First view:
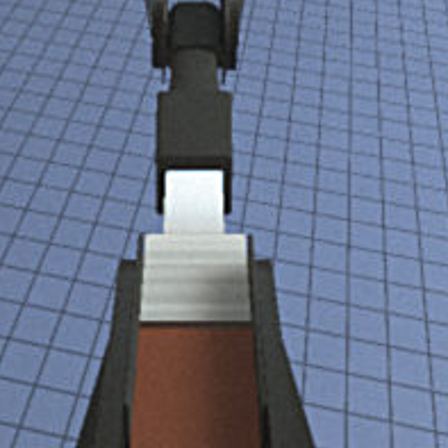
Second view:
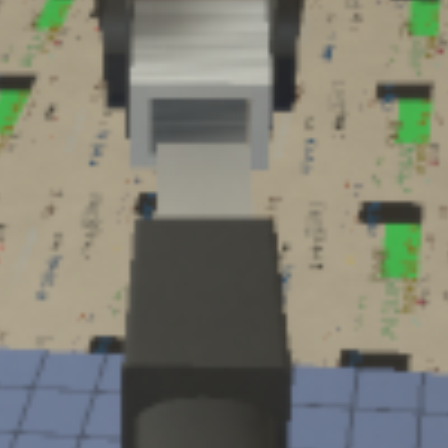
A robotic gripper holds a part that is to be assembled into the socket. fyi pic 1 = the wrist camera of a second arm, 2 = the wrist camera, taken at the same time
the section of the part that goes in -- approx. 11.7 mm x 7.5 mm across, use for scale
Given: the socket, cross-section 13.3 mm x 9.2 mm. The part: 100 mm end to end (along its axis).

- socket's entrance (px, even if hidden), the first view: (195, 264)
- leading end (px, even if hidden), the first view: (193, 249)
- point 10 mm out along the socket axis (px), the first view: (195, 228)
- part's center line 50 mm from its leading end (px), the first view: (194, 106)
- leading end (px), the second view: (202, 165)
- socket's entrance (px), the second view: (200, 127)
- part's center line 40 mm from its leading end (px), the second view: (205, 397)
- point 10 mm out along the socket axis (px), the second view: (200, 175)
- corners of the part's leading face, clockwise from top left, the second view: (159, 142), (246, 144), (245, 187), (159, 186)
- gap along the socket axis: 5.9 mm
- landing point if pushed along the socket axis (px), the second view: (202, 137)
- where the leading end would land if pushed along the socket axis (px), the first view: (193, 272)
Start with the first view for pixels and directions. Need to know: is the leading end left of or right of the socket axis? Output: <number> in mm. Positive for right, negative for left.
-0.3
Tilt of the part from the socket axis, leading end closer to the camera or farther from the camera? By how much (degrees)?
0°
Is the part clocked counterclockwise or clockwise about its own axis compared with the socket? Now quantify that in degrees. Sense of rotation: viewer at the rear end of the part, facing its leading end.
0°
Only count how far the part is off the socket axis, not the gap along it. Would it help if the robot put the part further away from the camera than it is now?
No
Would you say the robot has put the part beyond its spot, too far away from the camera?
Yes
